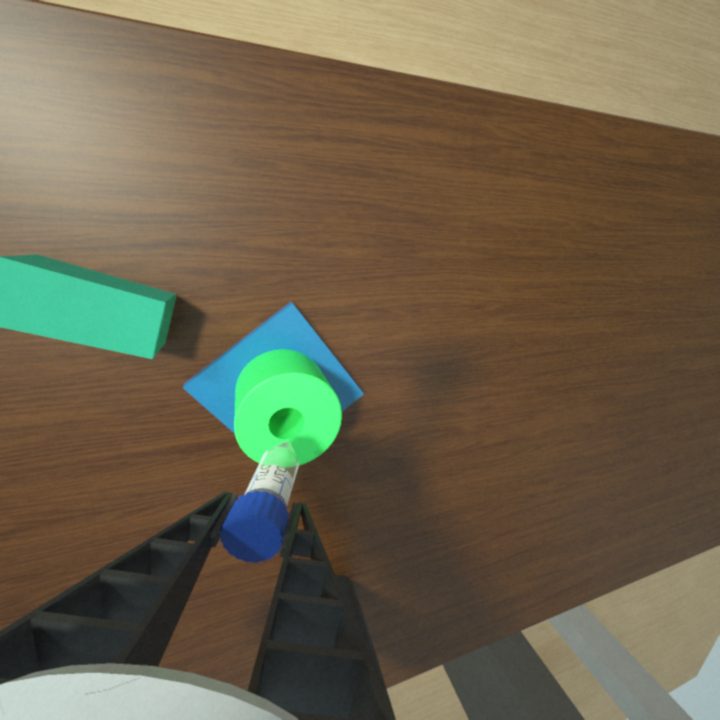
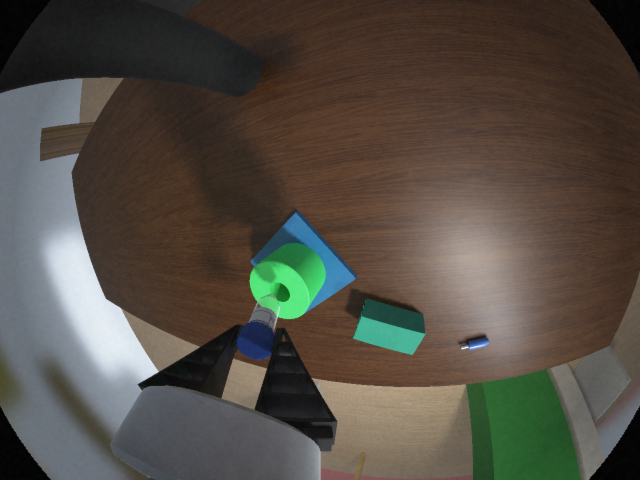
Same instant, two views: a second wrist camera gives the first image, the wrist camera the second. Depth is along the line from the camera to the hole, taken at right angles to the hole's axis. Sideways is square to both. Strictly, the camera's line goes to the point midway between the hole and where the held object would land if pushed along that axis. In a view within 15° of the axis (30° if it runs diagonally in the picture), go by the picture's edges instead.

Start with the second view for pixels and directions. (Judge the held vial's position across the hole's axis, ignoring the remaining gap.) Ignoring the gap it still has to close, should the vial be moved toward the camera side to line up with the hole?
No
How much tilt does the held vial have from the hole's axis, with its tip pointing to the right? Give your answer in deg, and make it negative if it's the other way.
-13
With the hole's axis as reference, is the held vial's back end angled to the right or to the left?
Right
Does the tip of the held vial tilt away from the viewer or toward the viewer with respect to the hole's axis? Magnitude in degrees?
14° away
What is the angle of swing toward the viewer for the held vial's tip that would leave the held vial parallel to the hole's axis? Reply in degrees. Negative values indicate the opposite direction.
14
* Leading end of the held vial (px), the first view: (287, 445)
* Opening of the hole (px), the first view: (286, 423)
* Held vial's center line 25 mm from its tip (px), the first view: (276, 472)
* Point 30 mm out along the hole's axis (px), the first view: (293, 450)
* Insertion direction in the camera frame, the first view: [-0.32, -0.31, 0.89]
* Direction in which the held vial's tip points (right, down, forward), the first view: [0.00, -0.30, 0.95]
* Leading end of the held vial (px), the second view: (272, 295)
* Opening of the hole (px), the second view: (279, 292)
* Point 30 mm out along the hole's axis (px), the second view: (263, 309)
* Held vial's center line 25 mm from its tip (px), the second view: (266, 311)
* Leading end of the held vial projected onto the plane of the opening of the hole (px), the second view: (279, 287)
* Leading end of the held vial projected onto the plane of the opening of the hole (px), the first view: (284, 432)
